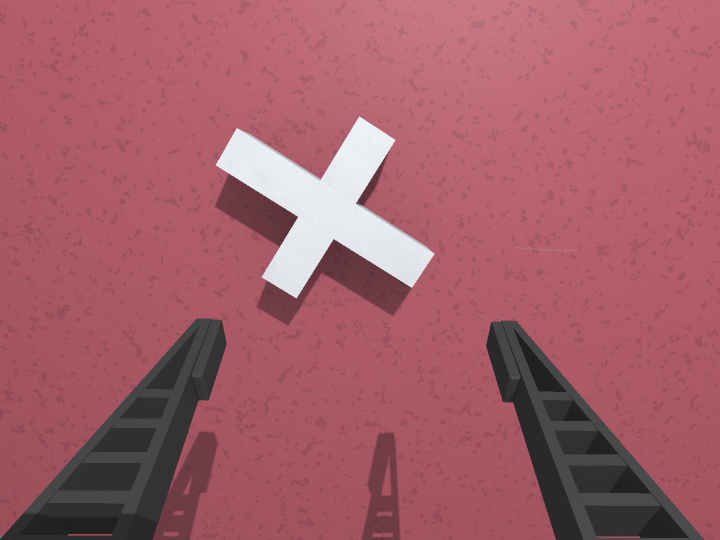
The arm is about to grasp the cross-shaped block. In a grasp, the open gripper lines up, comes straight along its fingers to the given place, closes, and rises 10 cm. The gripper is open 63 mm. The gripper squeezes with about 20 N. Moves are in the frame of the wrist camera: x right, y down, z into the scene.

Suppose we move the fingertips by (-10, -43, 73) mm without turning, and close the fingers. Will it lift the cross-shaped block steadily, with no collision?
Yes.

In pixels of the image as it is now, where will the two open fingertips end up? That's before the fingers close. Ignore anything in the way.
(250, 198) and (412, 199)

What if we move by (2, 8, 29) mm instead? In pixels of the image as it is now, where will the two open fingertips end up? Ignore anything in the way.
(257, 345) and (468, 346)
